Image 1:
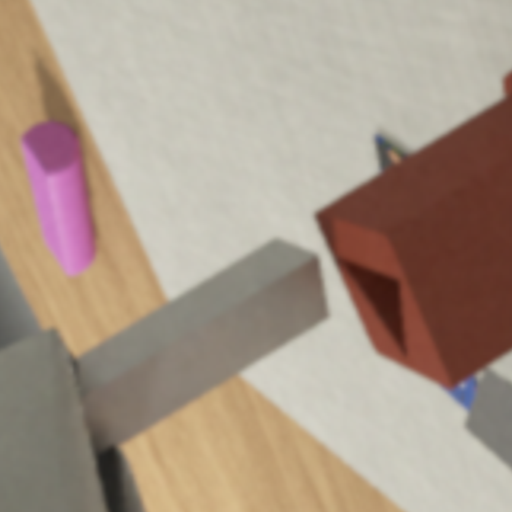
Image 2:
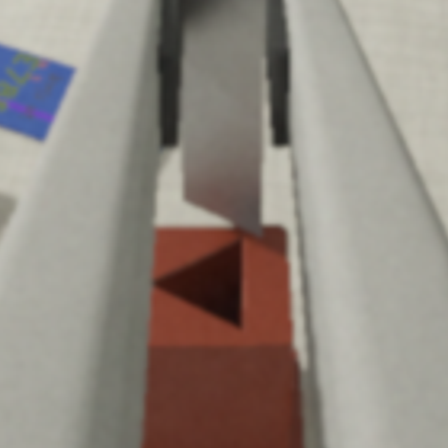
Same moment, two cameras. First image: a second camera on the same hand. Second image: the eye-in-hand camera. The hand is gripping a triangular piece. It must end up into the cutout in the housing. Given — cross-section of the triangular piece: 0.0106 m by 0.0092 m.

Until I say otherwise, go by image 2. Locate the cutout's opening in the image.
[212, 282]
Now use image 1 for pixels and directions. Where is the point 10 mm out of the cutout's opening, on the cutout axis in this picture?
[297, 350]
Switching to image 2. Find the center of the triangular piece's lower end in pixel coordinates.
[234, 200]
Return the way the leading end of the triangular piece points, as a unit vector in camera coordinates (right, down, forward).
[0.01, 0.80, 0.60]
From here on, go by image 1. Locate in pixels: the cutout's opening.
[380, 298]
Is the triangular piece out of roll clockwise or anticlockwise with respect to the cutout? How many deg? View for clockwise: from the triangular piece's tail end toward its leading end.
0°
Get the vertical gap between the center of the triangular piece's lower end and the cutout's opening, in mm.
2 mm
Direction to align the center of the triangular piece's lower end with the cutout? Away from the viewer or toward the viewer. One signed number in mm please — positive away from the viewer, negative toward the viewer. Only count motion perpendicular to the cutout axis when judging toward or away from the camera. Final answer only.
-8
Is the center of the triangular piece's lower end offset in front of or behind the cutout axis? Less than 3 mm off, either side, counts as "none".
Behind
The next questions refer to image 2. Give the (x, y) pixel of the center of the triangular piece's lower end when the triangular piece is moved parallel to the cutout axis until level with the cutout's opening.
[234, 212]
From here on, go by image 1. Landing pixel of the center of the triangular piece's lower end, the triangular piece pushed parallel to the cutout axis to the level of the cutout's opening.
[325, 259]
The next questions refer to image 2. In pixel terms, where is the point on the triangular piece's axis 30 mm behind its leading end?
[233, 13]
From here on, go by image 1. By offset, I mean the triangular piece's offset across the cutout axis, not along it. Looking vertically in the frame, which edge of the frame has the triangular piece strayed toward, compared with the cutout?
The top edge
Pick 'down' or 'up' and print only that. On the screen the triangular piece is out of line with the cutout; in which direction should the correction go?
down
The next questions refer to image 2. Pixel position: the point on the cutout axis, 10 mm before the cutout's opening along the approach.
[211, 226]
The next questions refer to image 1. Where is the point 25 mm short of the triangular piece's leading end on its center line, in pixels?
[108, 390]
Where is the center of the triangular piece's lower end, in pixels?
[308, 269]
